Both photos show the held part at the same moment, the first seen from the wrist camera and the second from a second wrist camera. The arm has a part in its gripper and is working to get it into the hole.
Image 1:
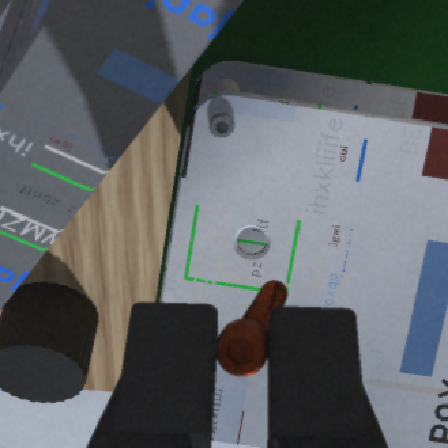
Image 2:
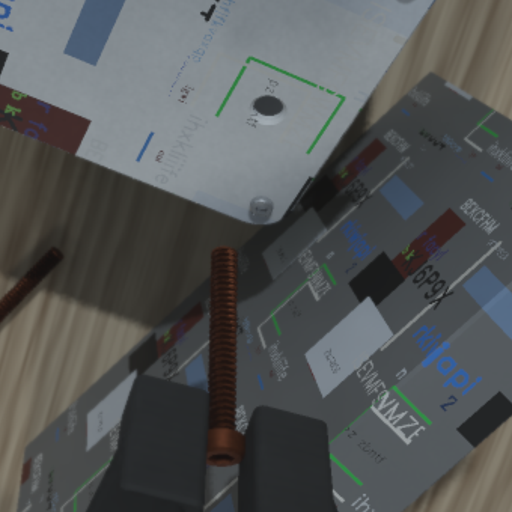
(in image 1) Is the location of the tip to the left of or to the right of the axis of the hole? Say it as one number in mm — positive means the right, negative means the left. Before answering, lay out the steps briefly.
Tip at (274, 293), hole at (251, 242)
Gap along the axis ≈ 30.0 mm
Pushed straight in, it lands at (272, 215)
Its miss has a component of 20.5 px to the right
Scale that way ≈ 6.13 px/mm
Offset = 20.5 / 6.13 = 3.3 mm
=> 3.3
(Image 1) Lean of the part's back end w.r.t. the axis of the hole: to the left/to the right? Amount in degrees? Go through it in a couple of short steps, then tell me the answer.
Tip at (274, 293)
30 mm back along its center line: (242, 348)
If it were straight, that would be at (277, 401)
The difference has a component of 34.6 px to the left
At about 8.64 px/mm, that's 34.6 / 8.64 = 4.0 mm
Its back end leans asin(4.0 / 30) = 8° that way, so its tip points to the right
=> 8 degrees left
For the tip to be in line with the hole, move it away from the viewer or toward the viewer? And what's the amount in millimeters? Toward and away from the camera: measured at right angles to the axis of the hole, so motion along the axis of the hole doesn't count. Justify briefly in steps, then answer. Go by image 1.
Image 1: tip at (274, 293), hole at (251, 242)
Image 2: tip at (224, 252), hole at (268, 110)
Let g be the gap along the axis, d the offset away from image 1's camera, and s the offset to the right in image 1
s ≈ 3.3 mm
In image 1 it looks 7.0 mm out along the axis: 0.38 g + 0.93 d - 0.02 s = 7.0
In image 2 it looks 21.2 mm out along the axis: 0.6 g - 0.78 d - 0.16 s = 21.2
Solving: g = 30.1 mm, d = -4.7 mm
=> 4.7 mm away
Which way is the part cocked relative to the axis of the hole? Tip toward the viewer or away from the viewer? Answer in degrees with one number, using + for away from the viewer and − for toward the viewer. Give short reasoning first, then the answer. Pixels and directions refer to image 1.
Tip at (274, 293)
30 mm back along its center line: (242, 348)
If it were straight, that would be at (277, 401)
The difference has a component of 49.7 px toward the viewer
At about 7.8 px/mm, that's 49.7 / 7.8 = 6.4 mm
Its back end leans asin(6.4 / 30) = 12° that way, so its tip points away from the viewer
=> 12
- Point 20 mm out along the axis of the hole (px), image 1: (251, 294)
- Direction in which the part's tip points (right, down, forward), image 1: [0.13, -0.04, 0.99]
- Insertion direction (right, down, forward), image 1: [0.00, -0.26, 0.97]
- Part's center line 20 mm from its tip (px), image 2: (222, 378)
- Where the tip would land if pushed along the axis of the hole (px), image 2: (240, 126)
